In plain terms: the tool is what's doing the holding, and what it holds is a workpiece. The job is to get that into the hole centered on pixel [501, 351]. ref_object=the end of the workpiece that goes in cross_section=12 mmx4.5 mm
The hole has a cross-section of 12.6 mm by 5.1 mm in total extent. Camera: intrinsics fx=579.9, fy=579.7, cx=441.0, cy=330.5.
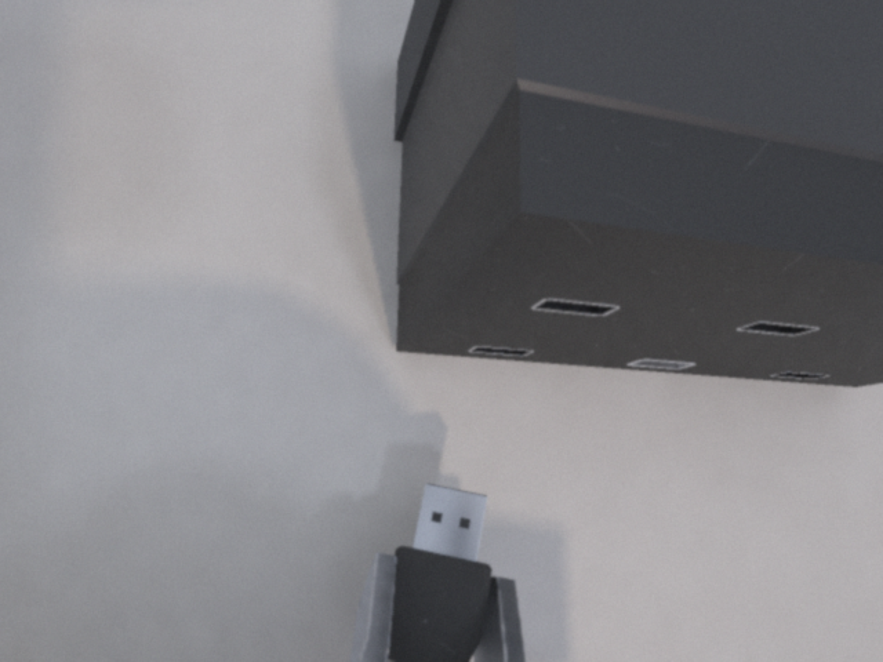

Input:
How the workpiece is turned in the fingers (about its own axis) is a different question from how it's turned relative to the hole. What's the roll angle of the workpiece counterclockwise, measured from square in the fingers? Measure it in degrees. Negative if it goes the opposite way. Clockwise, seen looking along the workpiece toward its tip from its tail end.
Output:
15
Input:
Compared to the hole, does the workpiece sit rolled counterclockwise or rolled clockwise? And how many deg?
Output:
counterclockwise, 19°
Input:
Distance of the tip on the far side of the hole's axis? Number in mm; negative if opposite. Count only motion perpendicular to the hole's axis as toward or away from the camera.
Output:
-9.5
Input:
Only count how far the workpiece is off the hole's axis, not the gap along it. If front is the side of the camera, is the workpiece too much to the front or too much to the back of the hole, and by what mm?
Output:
Too much to the front, 9.5 mm.
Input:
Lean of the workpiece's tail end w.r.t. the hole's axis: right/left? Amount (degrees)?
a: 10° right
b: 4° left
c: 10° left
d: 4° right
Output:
c
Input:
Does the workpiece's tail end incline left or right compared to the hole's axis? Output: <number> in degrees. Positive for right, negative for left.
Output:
-10
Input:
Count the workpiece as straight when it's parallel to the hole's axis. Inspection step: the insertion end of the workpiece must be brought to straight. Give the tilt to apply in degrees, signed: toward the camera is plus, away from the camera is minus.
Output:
4°
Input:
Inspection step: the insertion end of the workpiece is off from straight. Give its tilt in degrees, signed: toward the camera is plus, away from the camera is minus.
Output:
-4°
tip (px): (457, 489)
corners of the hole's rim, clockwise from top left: (470, 351), (477, 346), (532, 350), (523, 355)
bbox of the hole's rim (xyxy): [470, 346, 532, 355]
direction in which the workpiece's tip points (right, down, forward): [0.20, -0.93, 0.31]
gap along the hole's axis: 29.5 mm
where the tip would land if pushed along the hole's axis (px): (459, 340)
